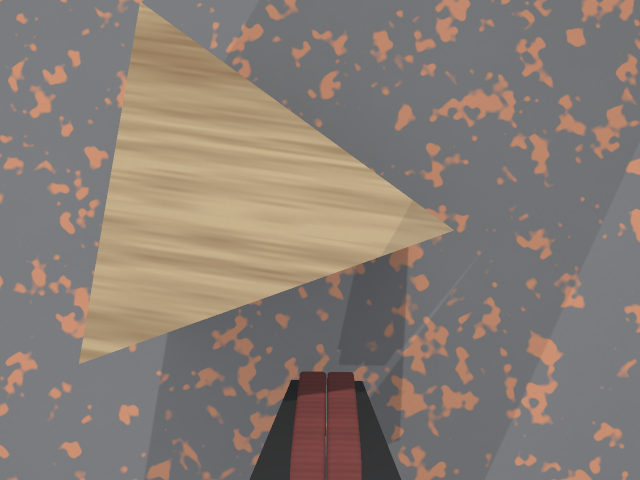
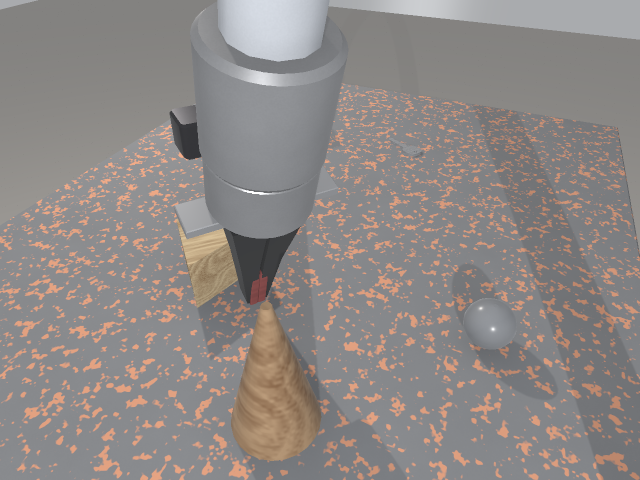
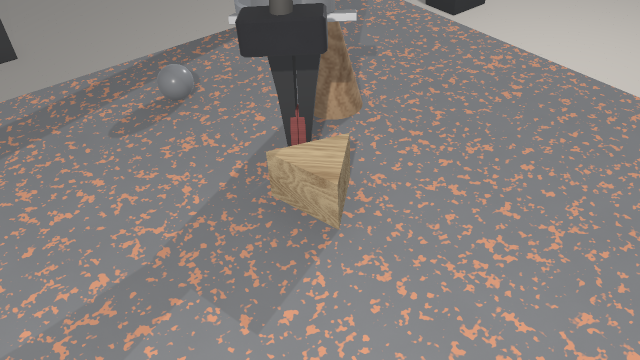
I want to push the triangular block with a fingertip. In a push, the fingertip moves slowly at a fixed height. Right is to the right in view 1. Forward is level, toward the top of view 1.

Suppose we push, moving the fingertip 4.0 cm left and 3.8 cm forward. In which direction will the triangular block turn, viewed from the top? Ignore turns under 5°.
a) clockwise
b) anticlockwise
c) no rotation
a
